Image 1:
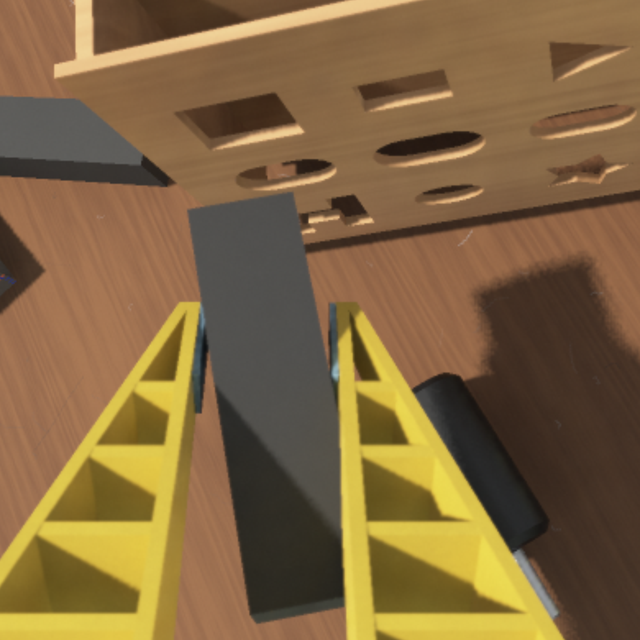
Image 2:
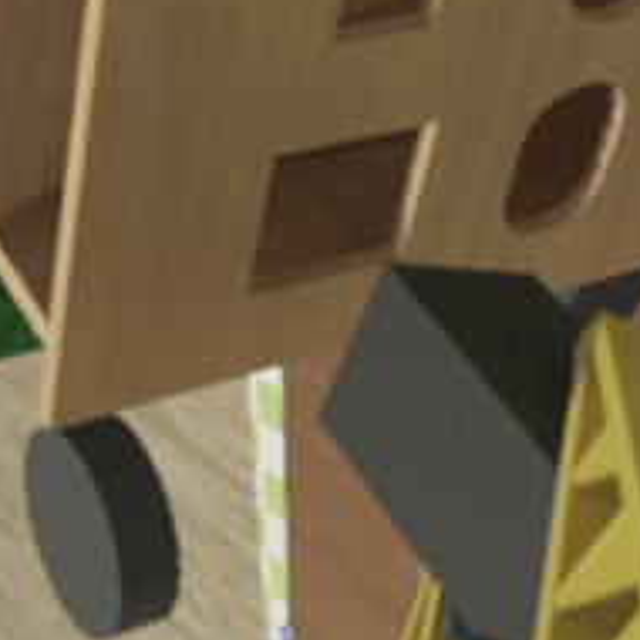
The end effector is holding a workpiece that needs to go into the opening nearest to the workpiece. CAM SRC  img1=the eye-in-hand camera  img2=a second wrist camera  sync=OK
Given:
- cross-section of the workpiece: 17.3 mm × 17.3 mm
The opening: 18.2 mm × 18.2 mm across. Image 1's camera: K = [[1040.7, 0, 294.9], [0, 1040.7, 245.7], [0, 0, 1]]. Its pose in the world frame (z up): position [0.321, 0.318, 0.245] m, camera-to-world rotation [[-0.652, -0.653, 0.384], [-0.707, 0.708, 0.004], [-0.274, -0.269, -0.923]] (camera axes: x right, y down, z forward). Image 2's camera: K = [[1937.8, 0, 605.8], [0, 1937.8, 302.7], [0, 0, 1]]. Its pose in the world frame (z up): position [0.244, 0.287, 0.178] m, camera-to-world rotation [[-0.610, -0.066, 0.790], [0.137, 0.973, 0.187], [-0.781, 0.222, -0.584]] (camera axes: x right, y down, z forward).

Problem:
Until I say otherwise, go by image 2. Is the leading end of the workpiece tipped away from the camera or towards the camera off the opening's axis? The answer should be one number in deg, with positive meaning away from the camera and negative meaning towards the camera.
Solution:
9

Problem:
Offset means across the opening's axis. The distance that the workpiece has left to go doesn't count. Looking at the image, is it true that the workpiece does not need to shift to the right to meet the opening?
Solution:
No

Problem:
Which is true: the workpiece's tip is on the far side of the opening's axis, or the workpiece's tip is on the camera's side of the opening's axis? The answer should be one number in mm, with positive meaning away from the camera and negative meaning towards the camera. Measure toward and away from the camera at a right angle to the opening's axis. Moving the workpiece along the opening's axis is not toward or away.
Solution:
-0.9

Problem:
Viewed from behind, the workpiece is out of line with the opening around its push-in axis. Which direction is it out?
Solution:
Clockwise

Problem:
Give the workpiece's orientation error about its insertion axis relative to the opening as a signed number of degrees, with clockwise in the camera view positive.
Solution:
16°
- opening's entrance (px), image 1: (240, 123)
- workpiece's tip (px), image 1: (243, 223)
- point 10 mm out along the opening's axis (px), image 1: (244, 175)
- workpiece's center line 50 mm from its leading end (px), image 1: (296, 520)
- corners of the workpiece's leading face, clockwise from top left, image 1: (187, 209), (293, 191), (295, 235), (198, 252)
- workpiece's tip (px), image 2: (426, 344)
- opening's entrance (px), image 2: (341, 210)
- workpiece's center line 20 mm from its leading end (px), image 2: (535, 478)
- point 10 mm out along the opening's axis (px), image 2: (392, 276)
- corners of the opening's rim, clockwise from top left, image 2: (274, 156), (437, 123), (400, 259), (245, 298)
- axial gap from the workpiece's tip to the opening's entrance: 19.1 mm
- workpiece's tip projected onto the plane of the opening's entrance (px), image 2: (325, 215)
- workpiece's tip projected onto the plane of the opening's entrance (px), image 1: (236, 119)
